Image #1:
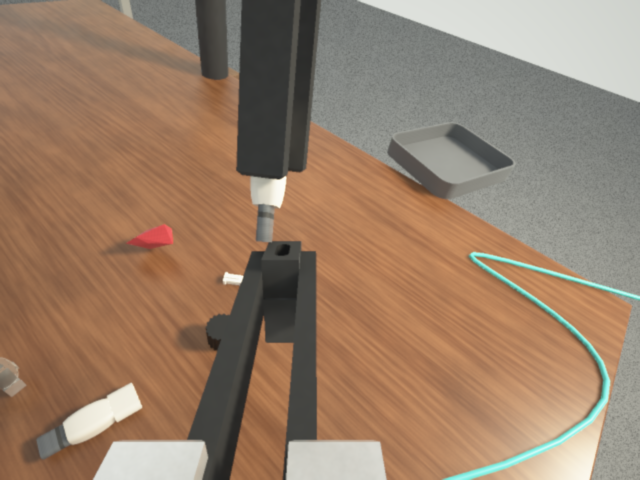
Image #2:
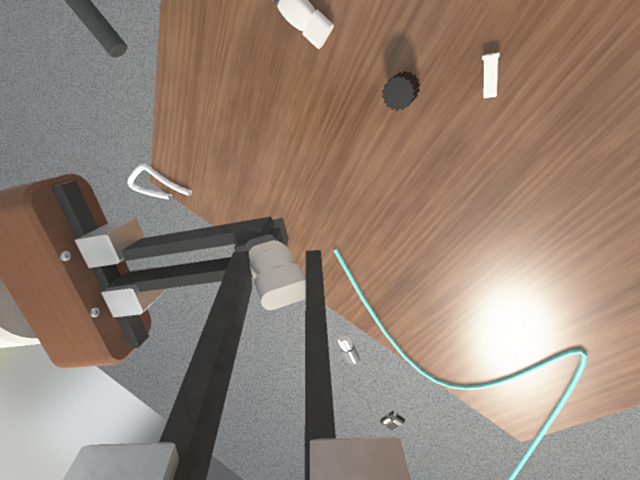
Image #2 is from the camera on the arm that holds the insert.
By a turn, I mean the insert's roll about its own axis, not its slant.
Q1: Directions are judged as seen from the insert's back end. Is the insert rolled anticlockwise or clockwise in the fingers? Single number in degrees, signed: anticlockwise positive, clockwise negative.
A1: +10

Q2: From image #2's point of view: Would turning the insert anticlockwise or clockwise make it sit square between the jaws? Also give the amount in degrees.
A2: Clockwise, 10°

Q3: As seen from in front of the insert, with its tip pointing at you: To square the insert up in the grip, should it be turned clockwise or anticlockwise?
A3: Anticlockwise
